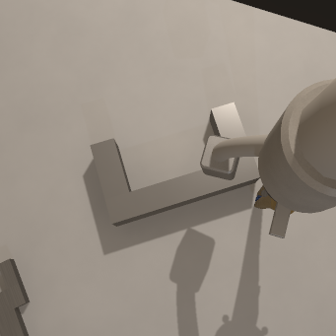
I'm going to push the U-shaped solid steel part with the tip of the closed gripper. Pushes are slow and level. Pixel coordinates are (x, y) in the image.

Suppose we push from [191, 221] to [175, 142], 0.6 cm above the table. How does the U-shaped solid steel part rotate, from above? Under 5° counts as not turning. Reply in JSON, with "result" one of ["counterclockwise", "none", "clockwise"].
{"result": "counterclockwise"}
